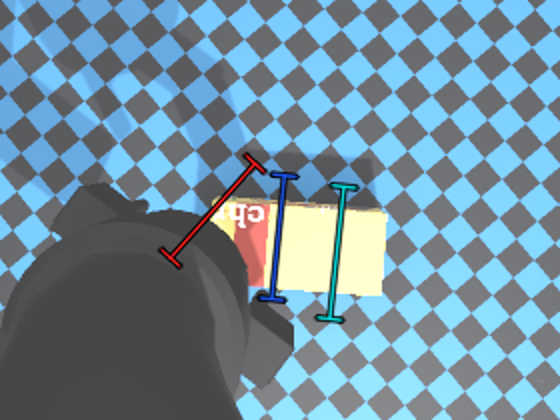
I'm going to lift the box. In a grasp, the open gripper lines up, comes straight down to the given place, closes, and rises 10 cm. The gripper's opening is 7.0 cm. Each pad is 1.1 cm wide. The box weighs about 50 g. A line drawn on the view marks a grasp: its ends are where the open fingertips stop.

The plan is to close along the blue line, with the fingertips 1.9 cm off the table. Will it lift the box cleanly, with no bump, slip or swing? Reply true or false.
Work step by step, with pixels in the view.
Open fingertips: (271, 299) and (284, 175)
Way in: clear.
The fingers overlap it by 2.9 cm from their tips.
Width at the pads: 4.3 cm
Once gripped, the pads press on it head-on.
Weight: about 50 g
Center of mass: (296, 243), 1.1 cm horizontally from the middle of where it's gripped
The pads can hold that.
Answer: true
